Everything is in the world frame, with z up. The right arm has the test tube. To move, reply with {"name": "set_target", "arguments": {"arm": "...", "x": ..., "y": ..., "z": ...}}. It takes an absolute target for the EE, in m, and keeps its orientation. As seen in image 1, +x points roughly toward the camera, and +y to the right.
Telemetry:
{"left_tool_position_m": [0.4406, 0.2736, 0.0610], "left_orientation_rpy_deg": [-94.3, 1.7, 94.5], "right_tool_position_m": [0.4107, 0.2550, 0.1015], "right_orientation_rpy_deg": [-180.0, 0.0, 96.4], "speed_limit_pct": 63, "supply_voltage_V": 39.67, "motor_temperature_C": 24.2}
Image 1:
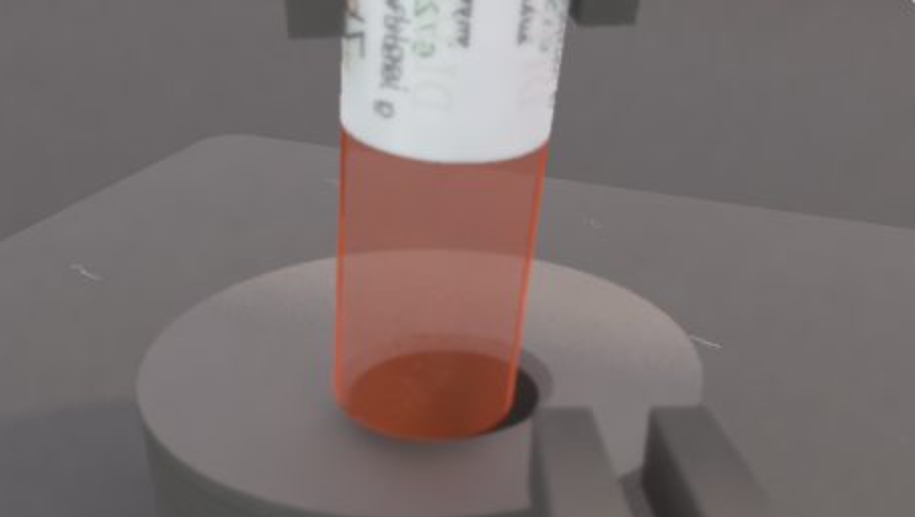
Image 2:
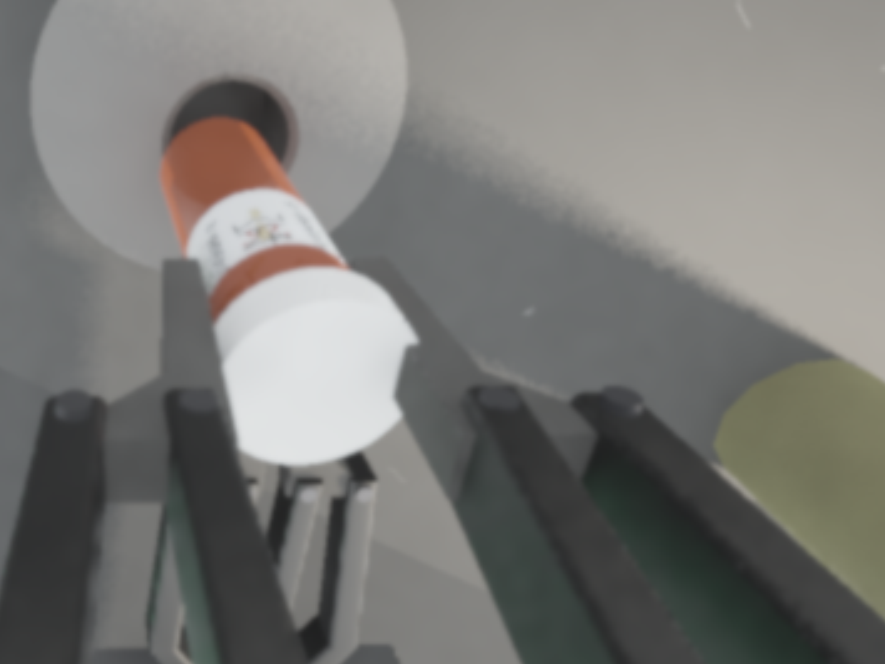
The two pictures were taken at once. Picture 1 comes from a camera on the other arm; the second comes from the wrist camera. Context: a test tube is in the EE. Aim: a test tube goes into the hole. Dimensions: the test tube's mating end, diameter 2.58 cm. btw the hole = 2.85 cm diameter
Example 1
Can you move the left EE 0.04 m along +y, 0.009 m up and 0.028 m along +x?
{"name": "set_target", "arguments": {"arm": "left", "x": 0.4686, "y": 0.3136, "z": 0.0700}}

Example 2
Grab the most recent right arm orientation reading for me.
[-180.0, 0.0, 96.4]
